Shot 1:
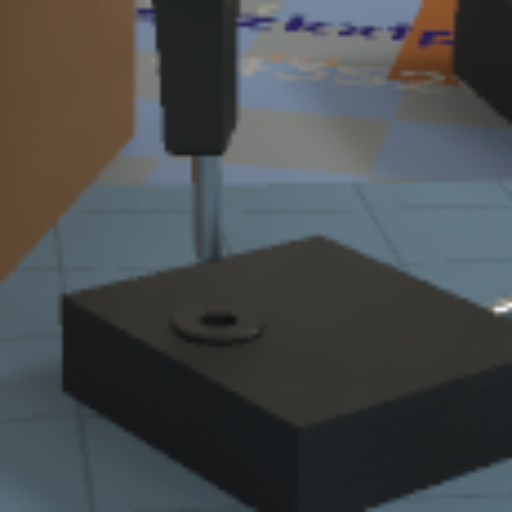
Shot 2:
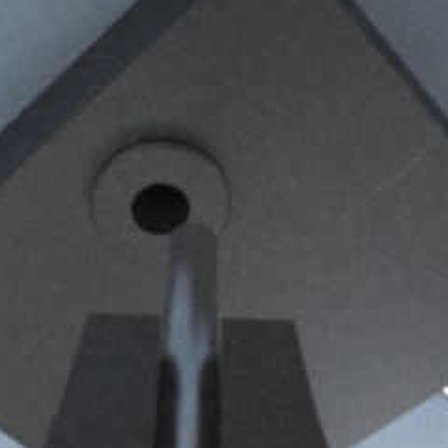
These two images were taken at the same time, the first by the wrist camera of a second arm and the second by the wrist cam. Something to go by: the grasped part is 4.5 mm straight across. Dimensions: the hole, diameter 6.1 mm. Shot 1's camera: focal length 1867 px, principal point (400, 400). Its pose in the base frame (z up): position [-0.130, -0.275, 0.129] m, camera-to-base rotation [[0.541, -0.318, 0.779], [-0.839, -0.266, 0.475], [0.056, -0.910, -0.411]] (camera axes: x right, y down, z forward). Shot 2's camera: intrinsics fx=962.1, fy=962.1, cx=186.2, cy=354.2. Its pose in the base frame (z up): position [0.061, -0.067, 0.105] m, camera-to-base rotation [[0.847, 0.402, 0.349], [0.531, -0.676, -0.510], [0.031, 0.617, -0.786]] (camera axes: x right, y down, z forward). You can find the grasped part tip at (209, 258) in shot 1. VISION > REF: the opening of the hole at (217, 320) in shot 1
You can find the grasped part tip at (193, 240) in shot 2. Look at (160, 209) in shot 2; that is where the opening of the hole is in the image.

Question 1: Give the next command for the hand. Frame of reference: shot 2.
Swing the grasped part's rear end 3 degrees right and 2 degrees farther from the camera, pivoting on its tip. Move the grasped part 3.0 mm left and 1.7 mm farther from the camera. Then slide it straight in.
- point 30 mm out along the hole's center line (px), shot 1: (221, 134)
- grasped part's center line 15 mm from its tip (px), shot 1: (206, 167)
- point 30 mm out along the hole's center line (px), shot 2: (164, 403)
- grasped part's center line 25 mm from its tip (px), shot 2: (187, 412)
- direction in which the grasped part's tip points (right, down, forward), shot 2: [0.02, -0.59, 0.81]
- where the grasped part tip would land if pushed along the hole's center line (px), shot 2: (190, 193)
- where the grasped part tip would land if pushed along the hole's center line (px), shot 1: (208, 312)
